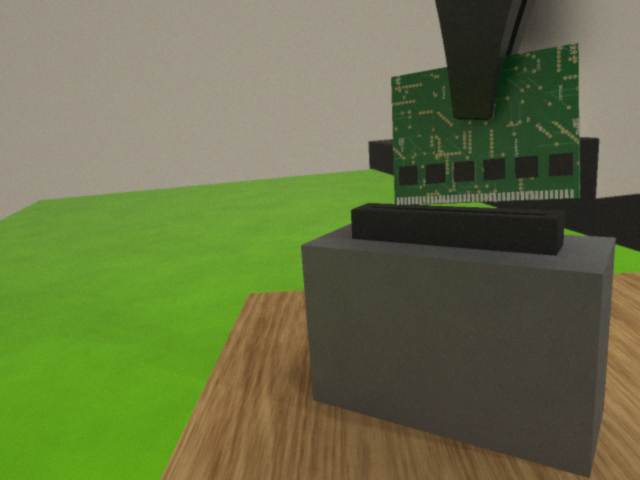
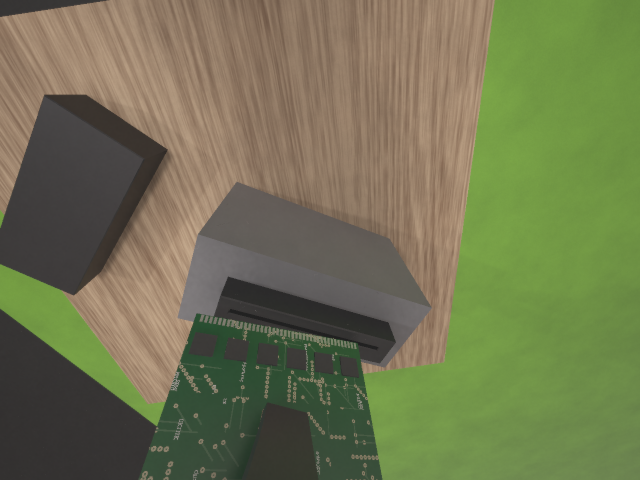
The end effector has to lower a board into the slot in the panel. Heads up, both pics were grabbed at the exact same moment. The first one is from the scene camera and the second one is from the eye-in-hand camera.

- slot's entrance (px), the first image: (450, 210)
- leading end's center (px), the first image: (478, 202)
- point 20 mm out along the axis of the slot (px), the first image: (449, 169)
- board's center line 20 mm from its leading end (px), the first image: (478, 159)
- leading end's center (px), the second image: (284, 330)
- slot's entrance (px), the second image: (308, 331)
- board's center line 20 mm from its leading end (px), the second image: (282, 369)
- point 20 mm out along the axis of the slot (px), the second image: (309, 364)
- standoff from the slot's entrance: 4.8 mm
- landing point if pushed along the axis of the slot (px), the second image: (284, 323)
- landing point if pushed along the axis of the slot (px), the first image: (478, 212)
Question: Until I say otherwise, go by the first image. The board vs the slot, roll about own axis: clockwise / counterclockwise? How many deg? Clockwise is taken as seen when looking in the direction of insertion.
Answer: 0°
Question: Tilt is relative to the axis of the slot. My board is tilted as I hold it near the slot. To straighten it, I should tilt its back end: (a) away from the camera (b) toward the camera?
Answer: b
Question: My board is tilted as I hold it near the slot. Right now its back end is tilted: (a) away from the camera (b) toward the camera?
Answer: a
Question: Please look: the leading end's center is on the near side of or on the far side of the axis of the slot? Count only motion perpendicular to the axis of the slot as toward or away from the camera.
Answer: near side
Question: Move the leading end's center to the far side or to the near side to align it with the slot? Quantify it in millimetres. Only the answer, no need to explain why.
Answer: 5.9 mm to the far side
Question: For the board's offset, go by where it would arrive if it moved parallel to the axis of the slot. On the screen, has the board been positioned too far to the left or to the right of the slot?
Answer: It has been positioned too far to the right.
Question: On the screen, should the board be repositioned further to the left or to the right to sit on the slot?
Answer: It should be repositioned further to the left.
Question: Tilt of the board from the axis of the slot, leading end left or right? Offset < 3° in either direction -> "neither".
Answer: neither
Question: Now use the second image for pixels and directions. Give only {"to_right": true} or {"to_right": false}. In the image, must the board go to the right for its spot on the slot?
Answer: {"to_right": true}
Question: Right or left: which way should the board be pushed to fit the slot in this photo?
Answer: It should be pushed to the right.
